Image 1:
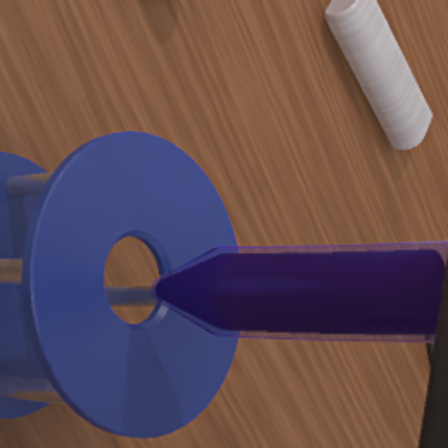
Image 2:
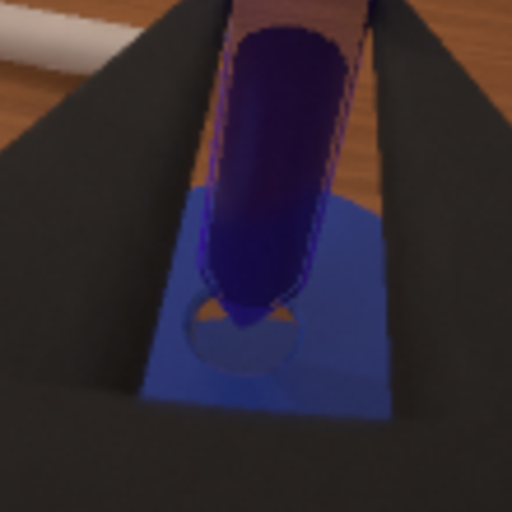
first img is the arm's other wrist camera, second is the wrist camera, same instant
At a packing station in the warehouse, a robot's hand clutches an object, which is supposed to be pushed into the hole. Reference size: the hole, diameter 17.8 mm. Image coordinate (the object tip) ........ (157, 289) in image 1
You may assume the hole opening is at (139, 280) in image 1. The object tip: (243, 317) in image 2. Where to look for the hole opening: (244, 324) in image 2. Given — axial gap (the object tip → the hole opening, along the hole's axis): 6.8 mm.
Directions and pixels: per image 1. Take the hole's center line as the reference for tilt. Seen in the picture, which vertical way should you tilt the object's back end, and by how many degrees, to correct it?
Up, 3°
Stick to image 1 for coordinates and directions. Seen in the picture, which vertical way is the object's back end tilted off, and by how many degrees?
Down, 3°
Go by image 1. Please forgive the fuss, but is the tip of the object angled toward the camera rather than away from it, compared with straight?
Yes
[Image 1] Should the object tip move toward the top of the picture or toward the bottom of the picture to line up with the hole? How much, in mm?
2 mm up
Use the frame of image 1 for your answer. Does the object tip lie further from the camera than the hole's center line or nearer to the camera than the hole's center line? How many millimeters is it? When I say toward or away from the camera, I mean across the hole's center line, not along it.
2 mm nearer
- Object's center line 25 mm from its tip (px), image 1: (267, 292)
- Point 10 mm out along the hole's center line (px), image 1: (177, 279)
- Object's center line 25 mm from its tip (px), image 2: (261, 221)
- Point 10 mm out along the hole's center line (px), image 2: (246, 290)
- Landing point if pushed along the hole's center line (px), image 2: (241, 339)
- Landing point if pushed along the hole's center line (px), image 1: (132, 289)
